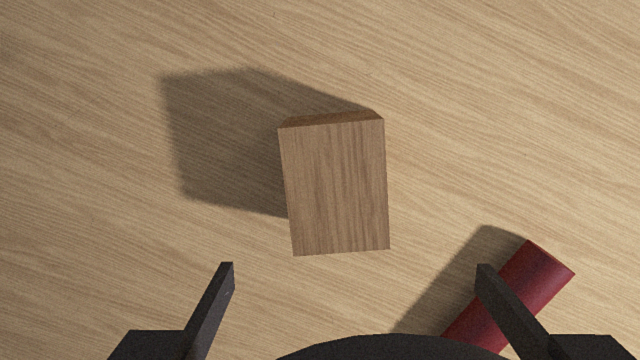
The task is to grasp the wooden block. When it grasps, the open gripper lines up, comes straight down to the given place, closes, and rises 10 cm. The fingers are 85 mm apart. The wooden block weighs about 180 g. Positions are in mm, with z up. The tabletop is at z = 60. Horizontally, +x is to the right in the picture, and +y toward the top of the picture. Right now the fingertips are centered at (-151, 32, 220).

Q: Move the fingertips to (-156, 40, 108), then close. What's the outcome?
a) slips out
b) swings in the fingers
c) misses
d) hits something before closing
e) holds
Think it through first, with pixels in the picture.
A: Open fingertips: (268, 172) and (402, 173)
Their height above the table: 48 mm
Way in: clear.
The fingers overlap it by 12 mm from their tips.
Width at the pads: 63 mm
Once gripped, the pads press on it about 5° from head-on.
Weight: about 180 g
Center of mass: (335, 178), 9 mm horizontally from the middle of where it's gripped
The pads can hold that.
Answer: e

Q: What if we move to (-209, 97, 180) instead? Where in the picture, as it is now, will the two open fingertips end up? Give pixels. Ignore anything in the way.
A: (108, 84) and (313, 84)
